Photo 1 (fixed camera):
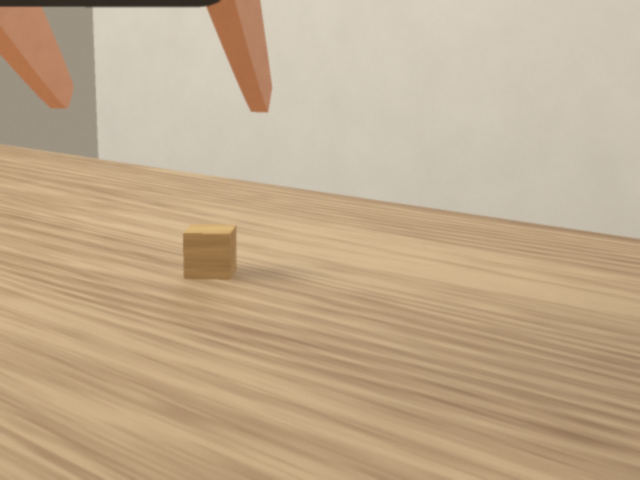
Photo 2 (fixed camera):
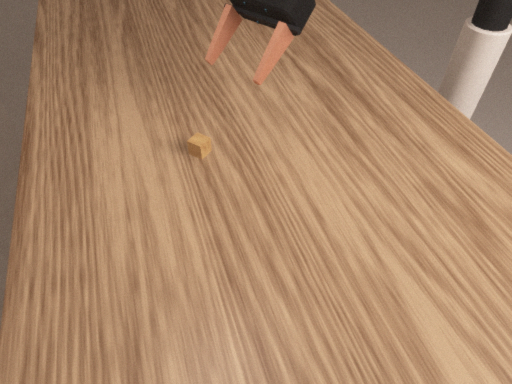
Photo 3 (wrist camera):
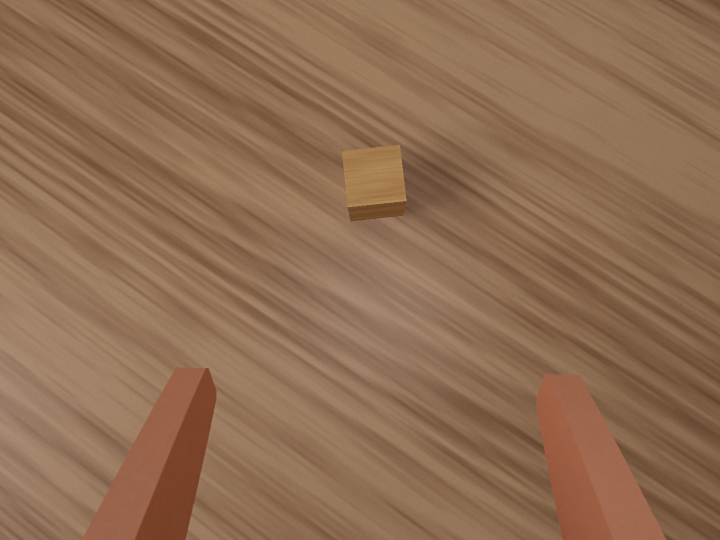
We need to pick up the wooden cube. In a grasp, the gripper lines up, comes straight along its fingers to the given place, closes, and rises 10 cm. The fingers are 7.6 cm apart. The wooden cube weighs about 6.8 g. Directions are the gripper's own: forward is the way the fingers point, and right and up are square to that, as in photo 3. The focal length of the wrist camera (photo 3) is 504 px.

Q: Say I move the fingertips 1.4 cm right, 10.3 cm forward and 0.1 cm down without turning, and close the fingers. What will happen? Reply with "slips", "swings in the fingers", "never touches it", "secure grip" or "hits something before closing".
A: secure grip
